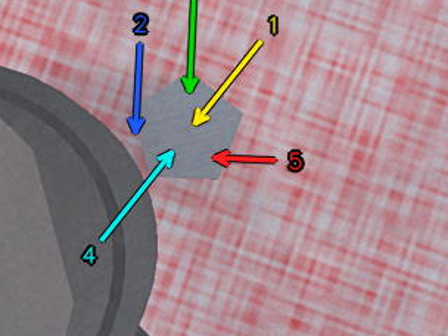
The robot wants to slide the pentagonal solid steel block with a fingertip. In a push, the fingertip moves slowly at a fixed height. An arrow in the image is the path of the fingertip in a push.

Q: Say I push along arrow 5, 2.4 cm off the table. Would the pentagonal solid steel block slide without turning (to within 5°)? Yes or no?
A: No
